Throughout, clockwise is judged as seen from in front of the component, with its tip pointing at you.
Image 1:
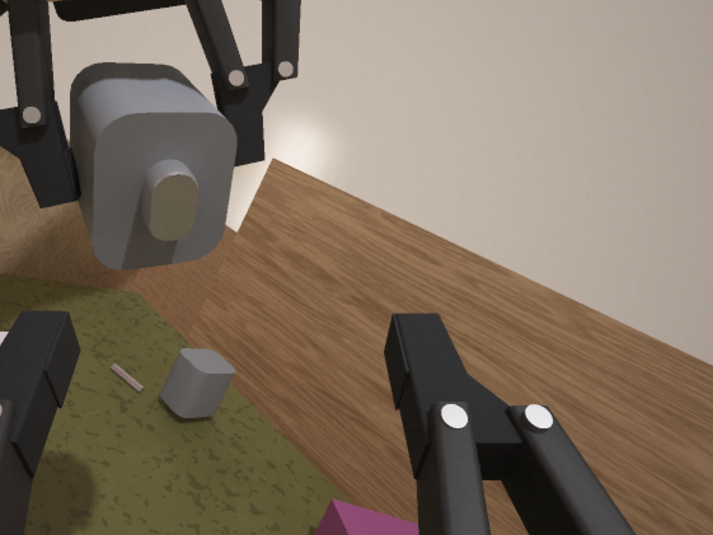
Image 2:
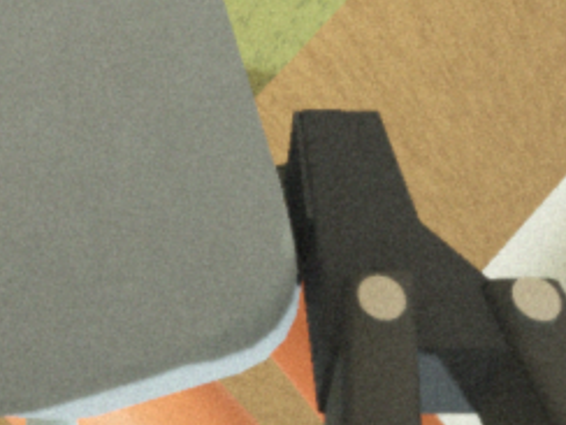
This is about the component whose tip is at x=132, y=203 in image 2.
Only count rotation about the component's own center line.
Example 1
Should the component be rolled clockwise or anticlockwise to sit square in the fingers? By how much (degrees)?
15° anticlockwise
